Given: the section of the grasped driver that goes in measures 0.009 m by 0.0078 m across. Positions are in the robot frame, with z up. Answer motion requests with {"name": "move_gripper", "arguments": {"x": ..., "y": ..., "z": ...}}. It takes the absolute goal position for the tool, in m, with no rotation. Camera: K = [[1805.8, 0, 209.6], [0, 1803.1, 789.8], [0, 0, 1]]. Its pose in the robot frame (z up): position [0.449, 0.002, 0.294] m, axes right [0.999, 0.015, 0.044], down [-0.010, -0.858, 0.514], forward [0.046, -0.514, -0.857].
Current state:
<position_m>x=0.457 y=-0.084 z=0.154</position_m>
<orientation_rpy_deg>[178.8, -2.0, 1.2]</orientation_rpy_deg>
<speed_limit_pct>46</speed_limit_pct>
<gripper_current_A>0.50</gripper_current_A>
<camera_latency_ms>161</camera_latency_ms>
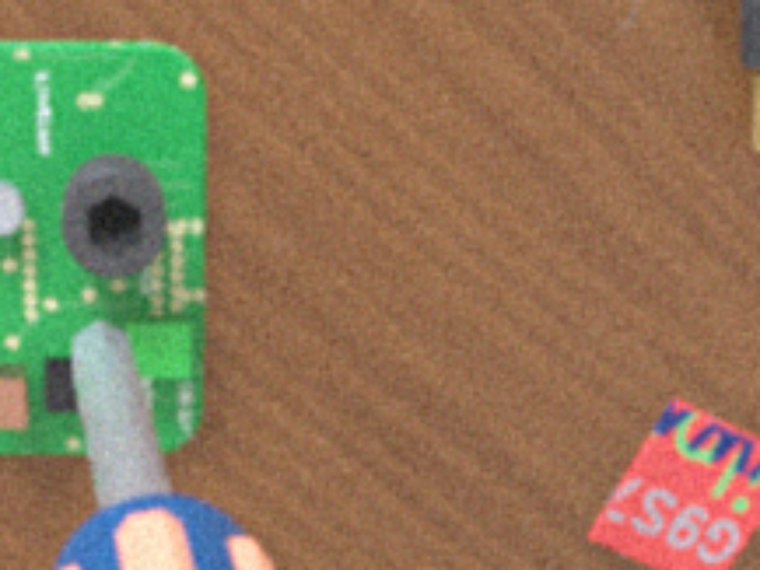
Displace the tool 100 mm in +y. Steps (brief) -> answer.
Now at x=0.457 y=-0.084 z=0.154
Move by x=0.000 y=0.100 z=0.000
x: 0.457 + 0.000 = 0.457
y: -0.084 + 0.100 = 0.016
z: 0.154 + 0.000 = 0.154
Answer: {"name": "move_gripper", "arguments": {"x": 0.457, "y": 0.016, "z": 0.154}}
